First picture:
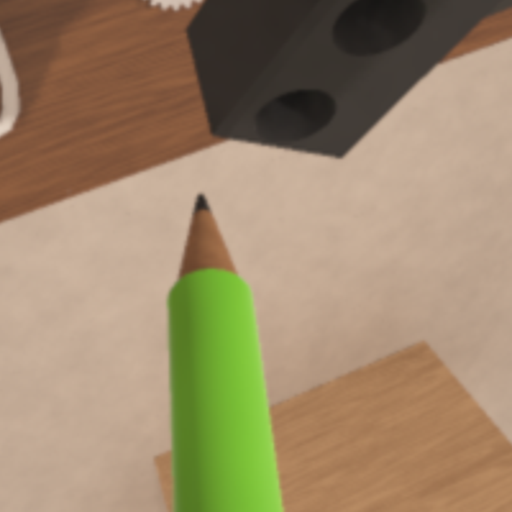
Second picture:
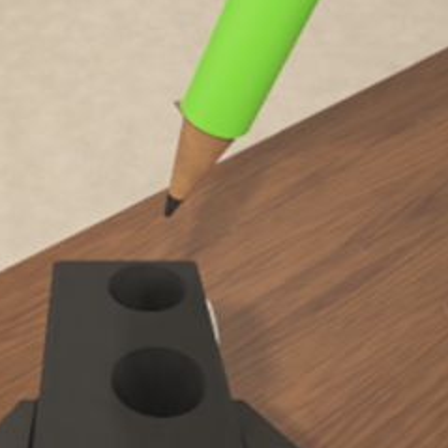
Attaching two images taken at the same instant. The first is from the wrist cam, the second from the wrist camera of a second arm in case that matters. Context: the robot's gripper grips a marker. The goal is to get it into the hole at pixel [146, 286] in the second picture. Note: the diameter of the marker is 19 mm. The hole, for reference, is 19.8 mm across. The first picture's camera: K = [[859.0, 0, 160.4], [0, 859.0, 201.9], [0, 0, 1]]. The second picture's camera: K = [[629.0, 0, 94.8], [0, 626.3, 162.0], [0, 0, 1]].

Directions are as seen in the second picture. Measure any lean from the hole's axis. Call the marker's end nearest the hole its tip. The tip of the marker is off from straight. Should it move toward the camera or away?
toward

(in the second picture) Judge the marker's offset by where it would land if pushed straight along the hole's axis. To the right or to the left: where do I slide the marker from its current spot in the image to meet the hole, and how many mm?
To the left, 4.4 mm

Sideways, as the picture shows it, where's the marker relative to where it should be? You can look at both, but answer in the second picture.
Too far right

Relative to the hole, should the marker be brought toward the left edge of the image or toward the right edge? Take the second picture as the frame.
It should be brought toward the left edge.

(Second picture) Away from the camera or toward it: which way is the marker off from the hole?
away

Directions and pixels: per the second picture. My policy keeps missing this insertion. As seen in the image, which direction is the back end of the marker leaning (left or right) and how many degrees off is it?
Right, 17 degrees

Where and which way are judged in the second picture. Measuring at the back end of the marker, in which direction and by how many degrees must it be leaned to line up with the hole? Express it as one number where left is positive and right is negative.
+17°
